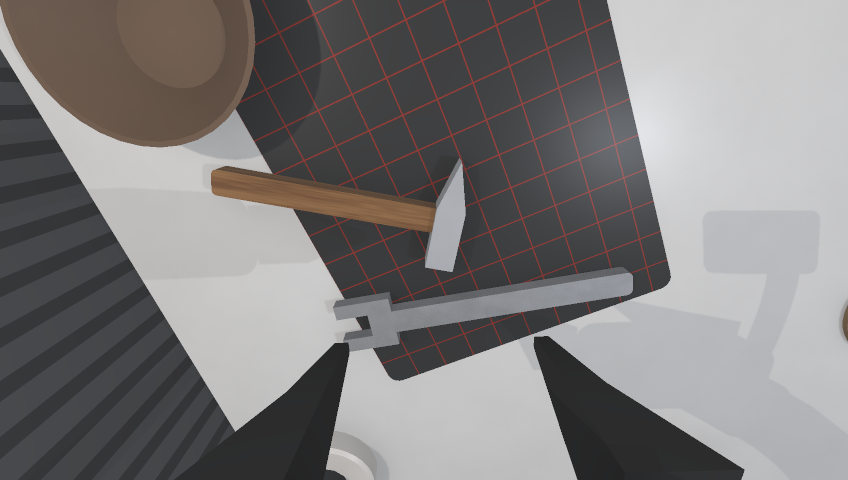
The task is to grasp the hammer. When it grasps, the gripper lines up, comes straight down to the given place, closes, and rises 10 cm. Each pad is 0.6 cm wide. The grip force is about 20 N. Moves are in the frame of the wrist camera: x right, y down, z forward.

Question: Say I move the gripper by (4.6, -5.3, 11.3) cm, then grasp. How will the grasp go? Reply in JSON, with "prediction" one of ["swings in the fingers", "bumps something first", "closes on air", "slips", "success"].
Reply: {"prediction": "bumps something first"}
